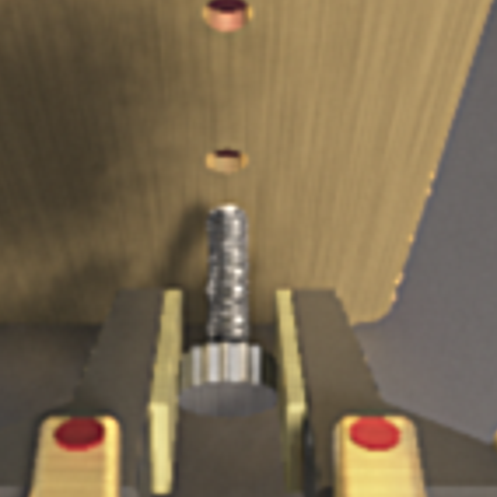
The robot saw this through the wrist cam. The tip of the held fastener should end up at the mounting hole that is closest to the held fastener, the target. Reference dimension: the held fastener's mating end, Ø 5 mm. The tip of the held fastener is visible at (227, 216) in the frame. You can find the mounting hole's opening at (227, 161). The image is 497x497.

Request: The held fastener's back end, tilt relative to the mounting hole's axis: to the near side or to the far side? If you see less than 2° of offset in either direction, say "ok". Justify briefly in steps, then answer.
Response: Tip at (227, 216)
20 mm back along its center line: (228, 360)
If it were straight, that would be at (227, 360)
The difference has a component of 0.0 px to the near side
At about 3.4 px/mm, that's 0.0 / 3.4 = 0.0 mm
Its back end leans asin(0.0 / 20) = 0° that way
=> ok
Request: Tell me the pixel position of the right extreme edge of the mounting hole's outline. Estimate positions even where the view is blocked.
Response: (247, 161)
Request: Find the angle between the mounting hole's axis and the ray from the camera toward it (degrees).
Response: 55
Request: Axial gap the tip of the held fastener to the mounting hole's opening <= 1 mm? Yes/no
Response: no
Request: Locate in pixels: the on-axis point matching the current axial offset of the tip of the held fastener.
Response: (227, 216)
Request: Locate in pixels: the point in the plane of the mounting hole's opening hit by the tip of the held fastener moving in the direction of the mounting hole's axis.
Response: (227, 160)
